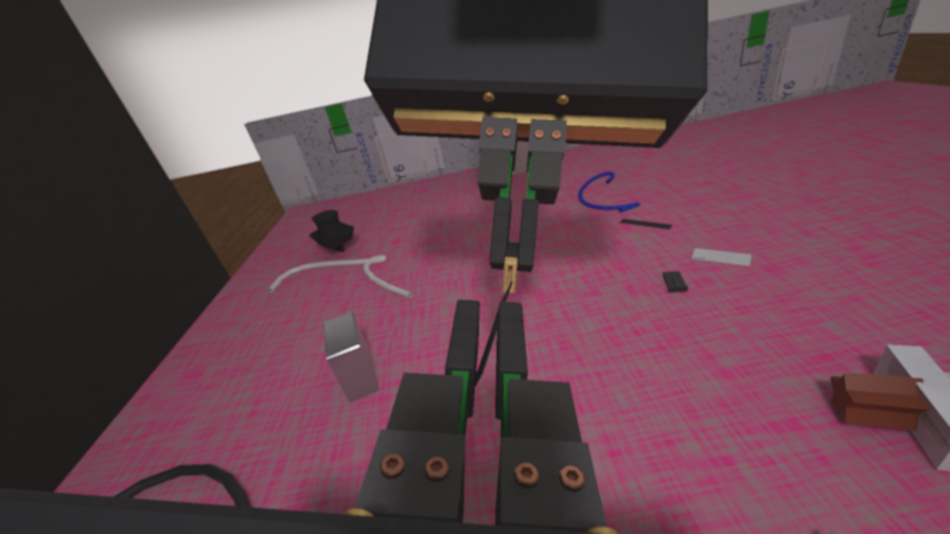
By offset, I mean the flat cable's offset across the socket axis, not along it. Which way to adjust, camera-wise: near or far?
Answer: Far.
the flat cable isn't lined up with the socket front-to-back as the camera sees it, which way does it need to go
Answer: back, away from the camera
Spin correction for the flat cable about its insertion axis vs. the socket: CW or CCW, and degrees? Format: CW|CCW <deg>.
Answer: CCW 19.9
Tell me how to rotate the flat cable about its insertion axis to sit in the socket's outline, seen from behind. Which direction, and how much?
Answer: Counterclockwise, 19.9 degrees
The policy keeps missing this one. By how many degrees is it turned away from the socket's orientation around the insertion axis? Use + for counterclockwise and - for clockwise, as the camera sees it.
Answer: -19.9°
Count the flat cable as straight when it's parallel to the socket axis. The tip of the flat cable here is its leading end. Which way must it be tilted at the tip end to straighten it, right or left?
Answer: left
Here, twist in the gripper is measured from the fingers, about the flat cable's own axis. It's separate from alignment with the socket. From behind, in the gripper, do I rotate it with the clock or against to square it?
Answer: against
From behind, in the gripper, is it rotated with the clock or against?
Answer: with
